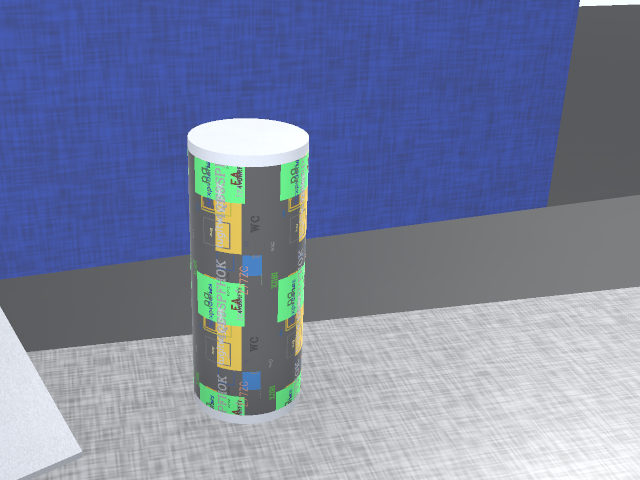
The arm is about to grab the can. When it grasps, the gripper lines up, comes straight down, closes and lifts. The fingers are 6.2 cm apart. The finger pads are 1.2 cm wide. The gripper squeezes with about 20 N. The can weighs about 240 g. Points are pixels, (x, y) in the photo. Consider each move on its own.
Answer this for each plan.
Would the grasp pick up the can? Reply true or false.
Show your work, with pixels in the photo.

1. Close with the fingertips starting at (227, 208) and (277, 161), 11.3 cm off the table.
Way in: clear.
The fingers overlap it by 2.1 cm from their tips.
Width at the pads: 5.2 cm
Once gripped, the pads press on it head-on.
Weight: about 240 g
Center of mass: (248, 272), 0.3 cm horizontally from the middle of where it's gripped
The pads can hold that.
Answer: true

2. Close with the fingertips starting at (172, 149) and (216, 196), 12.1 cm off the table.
Way in: clear.
The fingers overlap it by 1.3 cm from their tips.
They only catch its edge, so the first finger pushes it aside.
Answer: false
